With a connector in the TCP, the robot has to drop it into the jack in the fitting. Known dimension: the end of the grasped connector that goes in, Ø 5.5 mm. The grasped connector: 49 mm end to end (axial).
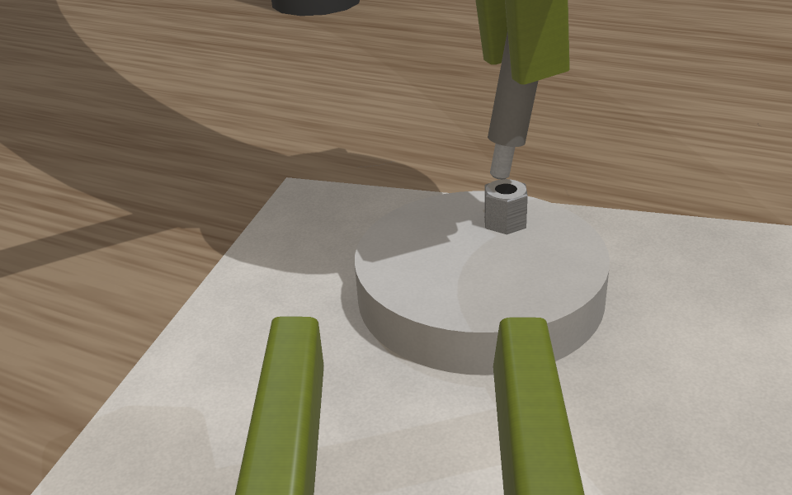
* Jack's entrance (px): (506, 188)
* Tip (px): (499, 176)
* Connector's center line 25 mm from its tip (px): (516, 90)
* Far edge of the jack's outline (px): (506, 183)
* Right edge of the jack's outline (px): (517, 189)
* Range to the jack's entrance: 23.8 cm
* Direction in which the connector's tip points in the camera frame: [-0.13, 0.89, 0.45]
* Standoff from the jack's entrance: 4 mm
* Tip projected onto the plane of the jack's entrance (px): (498, 189)
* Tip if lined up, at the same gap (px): (506, 176)
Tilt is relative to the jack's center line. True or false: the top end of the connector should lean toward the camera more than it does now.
True
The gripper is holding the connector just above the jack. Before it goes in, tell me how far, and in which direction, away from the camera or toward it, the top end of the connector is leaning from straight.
7 degrees, away from the camera
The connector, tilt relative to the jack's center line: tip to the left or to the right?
Left
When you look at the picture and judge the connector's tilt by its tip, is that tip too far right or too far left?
The tip is too far left.
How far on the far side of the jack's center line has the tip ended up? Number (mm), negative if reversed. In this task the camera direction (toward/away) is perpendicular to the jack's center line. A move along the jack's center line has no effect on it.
-1
